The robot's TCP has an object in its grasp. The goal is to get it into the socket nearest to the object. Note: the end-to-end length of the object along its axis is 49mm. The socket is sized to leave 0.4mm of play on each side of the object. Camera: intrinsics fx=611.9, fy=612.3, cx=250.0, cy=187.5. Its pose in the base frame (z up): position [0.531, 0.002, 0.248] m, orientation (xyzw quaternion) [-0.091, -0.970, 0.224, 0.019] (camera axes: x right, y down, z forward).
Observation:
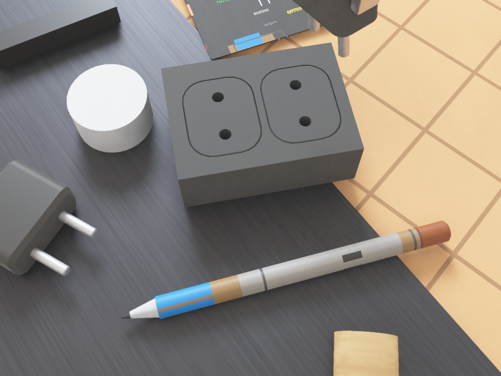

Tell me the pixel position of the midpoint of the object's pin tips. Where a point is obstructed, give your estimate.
[328, 41]

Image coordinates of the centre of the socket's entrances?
[300, 102]

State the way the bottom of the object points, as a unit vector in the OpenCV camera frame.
[0.15, 0.56, 0.82]

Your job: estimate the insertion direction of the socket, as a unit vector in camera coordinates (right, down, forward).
[0.00, 0.44, 0.90]

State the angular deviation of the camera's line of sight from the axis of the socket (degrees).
34.2

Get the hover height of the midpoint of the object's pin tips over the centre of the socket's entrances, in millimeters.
32.1

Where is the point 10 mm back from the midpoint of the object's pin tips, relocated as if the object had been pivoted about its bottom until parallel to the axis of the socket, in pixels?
[331, 23]

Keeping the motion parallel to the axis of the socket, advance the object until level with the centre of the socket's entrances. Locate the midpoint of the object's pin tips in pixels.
[320, 89]

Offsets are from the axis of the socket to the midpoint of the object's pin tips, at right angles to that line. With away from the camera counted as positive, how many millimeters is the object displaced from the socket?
8.3 mm

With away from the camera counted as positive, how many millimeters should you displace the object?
-8.3 mm

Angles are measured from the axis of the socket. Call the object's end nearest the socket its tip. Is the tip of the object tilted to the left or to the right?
The tip is tilted to the right.

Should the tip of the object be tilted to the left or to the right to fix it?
The tip should be tilted to the left.

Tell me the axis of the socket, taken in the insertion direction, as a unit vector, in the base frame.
[0.00, 0.00, -1.00]

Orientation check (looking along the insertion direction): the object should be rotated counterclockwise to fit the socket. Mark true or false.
False

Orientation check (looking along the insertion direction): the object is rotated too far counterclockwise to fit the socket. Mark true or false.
True

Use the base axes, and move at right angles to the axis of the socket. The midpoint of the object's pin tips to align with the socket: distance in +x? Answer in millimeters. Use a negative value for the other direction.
+10.2

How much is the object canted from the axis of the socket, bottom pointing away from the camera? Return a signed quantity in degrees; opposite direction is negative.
-7.0

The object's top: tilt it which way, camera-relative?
Toward the camera.

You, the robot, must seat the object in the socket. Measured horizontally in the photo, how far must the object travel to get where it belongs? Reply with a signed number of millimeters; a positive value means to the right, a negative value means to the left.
-7.9 mm

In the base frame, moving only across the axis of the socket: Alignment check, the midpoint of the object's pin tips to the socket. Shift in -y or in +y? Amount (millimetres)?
5.1 mm +y

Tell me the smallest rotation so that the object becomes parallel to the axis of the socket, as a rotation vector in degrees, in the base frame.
[-10, -7, 0]

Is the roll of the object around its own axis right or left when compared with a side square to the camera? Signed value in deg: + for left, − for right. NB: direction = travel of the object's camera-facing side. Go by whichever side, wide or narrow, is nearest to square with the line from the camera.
-34.6
